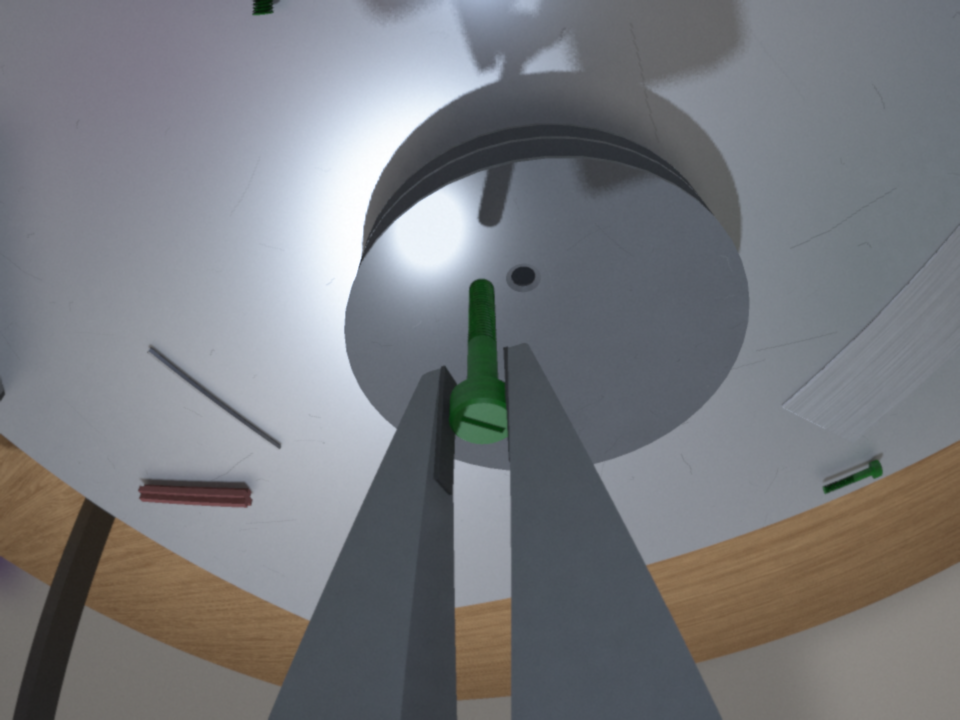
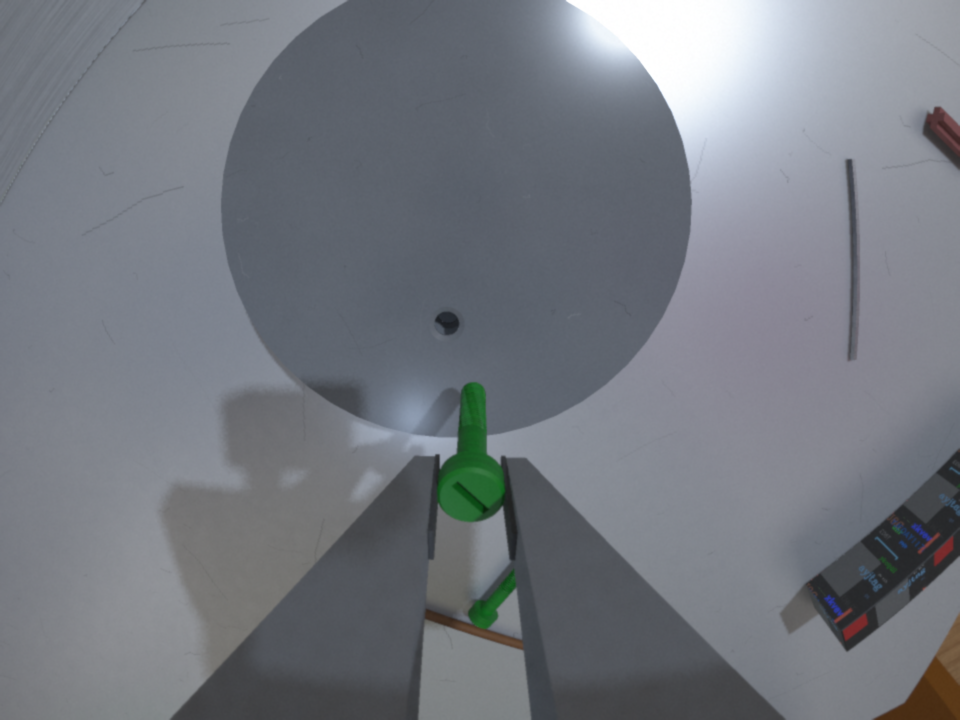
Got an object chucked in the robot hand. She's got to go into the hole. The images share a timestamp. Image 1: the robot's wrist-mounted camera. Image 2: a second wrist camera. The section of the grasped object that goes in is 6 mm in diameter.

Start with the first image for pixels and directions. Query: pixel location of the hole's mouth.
(523, 278)
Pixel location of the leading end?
(481, 288)
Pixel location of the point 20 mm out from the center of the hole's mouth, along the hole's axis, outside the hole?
(529, 326)
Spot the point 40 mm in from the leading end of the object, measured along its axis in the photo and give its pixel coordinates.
(483, 416)
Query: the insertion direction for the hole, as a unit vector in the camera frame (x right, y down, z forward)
[0.00, -0.70, 0.72]
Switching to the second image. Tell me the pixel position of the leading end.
(473, 392)
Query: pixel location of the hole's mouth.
(446, 324)
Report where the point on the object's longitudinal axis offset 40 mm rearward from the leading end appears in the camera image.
(470, 491)
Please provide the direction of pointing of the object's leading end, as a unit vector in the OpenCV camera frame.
[0.00, -0.36, 0.93]
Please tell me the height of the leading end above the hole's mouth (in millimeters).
17 mm
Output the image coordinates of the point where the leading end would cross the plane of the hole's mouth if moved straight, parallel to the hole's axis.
(472, 370)
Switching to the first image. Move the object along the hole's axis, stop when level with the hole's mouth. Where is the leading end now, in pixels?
(481, 250)
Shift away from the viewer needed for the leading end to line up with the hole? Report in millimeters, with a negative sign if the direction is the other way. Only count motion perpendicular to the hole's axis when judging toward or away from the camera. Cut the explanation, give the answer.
10
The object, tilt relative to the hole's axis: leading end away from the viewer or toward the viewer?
Away
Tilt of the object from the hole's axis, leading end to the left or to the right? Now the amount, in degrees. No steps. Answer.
Left, 0.4 degrees
